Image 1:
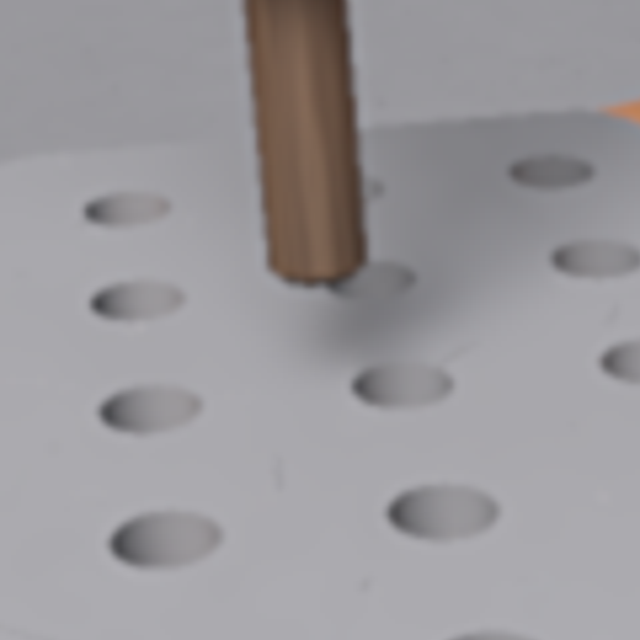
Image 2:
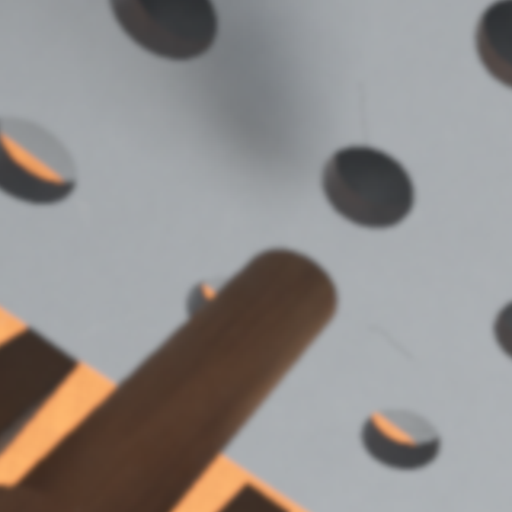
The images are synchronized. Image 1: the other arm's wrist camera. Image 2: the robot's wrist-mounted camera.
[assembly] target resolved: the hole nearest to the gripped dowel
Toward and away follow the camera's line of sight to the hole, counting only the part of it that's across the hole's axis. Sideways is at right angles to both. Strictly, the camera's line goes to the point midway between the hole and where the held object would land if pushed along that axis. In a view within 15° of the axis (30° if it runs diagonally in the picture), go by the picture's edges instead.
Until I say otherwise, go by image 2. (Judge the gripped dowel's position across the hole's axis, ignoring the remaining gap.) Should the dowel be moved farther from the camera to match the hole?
No
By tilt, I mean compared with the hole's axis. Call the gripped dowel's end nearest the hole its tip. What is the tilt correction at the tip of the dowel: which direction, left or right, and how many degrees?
Left, 7.1°
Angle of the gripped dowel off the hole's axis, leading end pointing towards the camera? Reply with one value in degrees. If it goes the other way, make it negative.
-0.5
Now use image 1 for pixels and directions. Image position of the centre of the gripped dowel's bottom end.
x=319, y=274
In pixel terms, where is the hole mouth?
x=402, y=385
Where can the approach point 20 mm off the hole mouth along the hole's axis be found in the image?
x=397, y=217
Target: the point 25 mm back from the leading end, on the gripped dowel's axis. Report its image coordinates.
x=299, y=43
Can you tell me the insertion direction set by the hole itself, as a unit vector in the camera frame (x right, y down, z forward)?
[0.04, 0.89, 0.45]
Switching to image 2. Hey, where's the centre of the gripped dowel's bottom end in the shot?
x=295, y=286
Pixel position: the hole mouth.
x=368, y=188
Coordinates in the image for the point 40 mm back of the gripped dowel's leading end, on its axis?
x=119, y=474
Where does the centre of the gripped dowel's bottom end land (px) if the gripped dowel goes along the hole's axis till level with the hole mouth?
x=326, y=231
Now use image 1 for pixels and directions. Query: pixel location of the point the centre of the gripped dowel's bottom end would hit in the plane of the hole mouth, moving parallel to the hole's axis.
x=325, y=394
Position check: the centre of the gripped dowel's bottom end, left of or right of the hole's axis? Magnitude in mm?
Left, 8.5 mm
